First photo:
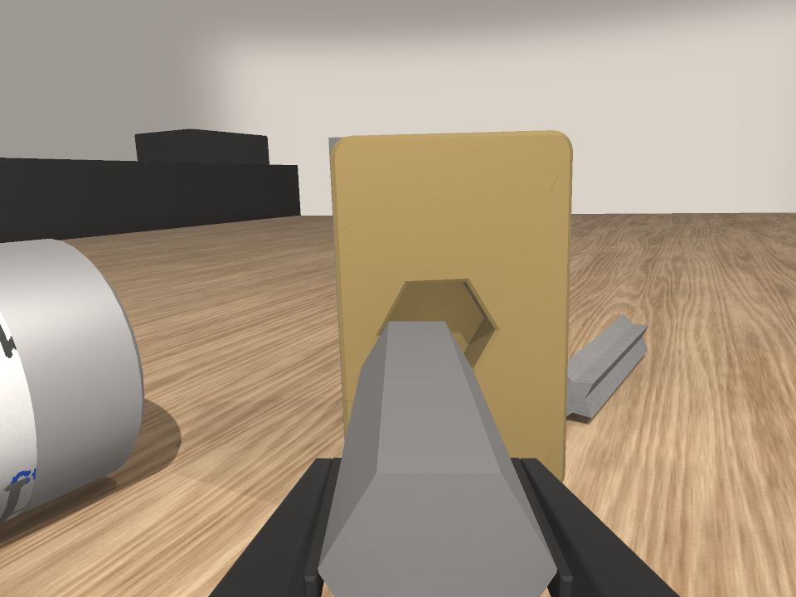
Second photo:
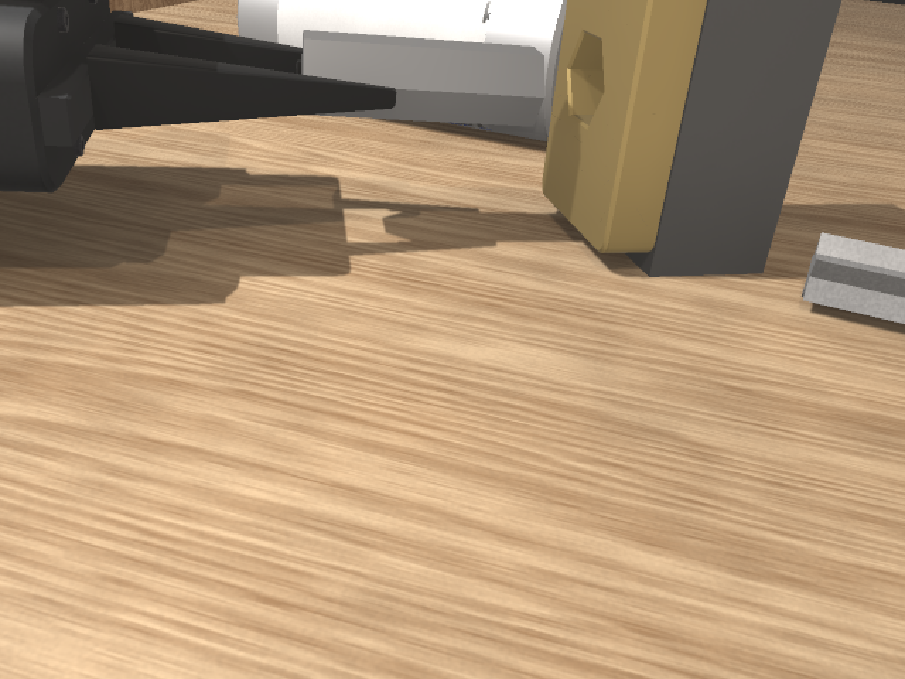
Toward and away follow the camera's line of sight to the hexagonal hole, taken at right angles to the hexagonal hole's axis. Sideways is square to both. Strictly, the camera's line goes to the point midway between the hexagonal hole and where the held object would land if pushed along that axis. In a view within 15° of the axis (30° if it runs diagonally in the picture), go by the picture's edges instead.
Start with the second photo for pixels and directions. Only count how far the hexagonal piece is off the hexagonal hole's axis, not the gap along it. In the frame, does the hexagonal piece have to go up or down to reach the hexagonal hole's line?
It has to go up in the frame.

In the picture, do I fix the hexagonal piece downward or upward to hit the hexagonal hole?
Fix it upward in the picture.

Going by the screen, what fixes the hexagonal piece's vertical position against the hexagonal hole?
Bring it higher

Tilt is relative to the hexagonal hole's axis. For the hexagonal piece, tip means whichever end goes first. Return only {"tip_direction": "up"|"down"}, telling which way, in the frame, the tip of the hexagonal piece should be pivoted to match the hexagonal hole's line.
{"tip_direction": "up"}

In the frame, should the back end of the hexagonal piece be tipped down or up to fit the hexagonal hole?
down

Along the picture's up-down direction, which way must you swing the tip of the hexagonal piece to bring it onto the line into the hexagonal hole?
Upward

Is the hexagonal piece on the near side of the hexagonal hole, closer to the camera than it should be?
No

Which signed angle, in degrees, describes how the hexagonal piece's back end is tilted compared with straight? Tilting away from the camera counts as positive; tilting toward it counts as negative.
+3°
